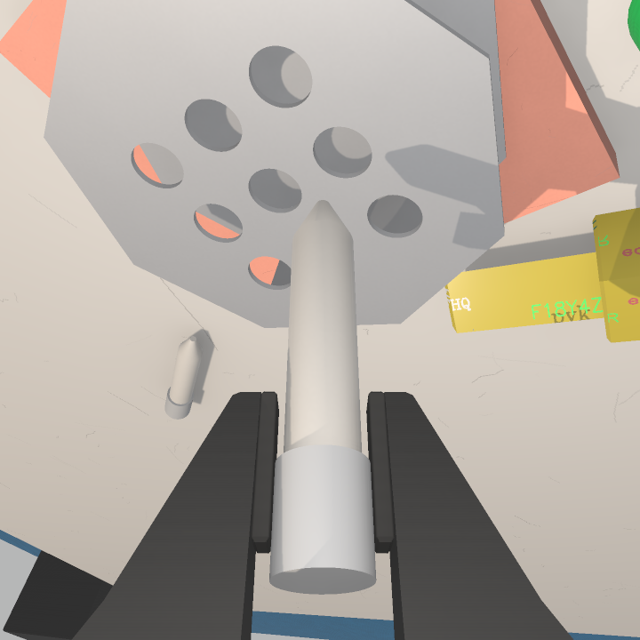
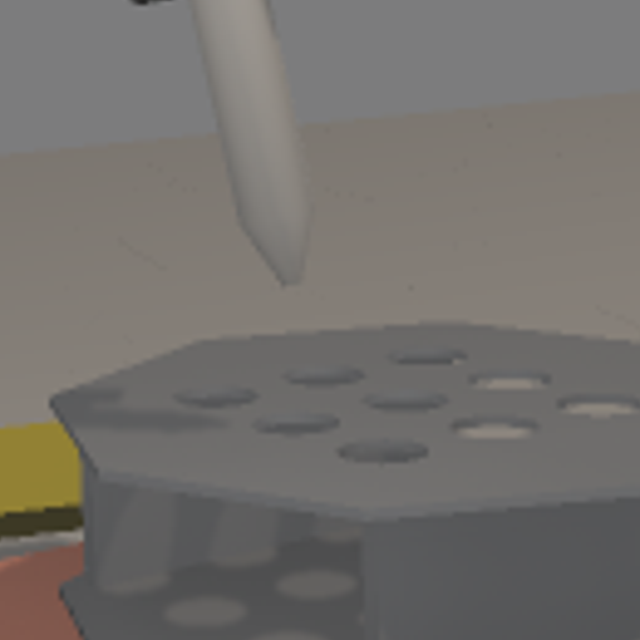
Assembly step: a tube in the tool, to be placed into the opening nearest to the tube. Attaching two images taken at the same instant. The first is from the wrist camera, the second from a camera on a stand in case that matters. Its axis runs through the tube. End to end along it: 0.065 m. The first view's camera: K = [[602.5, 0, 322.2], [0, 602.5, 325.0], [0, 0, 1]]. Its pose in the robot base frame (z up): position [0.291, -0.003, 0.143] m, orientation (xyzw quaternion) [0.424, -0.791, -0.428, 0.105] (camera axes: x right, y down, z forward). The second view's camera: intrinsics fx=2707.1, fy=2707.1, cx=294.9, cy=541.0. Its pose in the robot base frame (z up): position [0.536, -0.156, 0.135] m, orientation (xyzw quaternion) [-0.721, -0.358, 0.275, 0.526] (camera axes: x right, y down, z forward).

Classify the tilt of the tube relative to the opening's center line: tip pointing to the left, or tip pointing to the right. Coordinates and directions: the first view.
Left

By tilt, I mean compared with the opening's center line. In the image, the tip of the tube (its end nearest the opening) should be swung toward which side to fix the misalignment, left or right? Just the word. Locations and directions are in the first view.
right

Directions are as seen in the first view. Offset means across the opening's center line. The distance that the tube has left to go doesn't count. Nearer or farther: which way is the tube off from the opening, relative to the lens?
Nearer

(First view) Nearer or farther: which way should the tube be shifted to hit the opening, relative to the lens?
Farther
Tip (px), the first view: (322, 205)
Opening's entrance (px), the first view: (342, 153)
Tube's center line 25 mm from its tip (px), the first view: (322, 315)
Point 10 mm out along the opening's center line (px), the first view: (333, 183)
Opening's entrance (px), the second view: (296, 423)
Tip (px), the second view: (292, 284)
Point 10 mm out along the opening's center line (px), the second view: (294, 352)
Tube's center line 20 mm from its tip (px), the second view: (260, 138)
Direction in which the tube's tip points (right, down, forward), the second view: [0.22, 0.95, 0.25]
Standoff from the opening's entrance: 20.1 mm
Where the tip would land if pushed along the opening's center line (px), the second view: (295, 428)
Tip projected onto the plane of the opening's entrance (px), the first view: (342, 141)
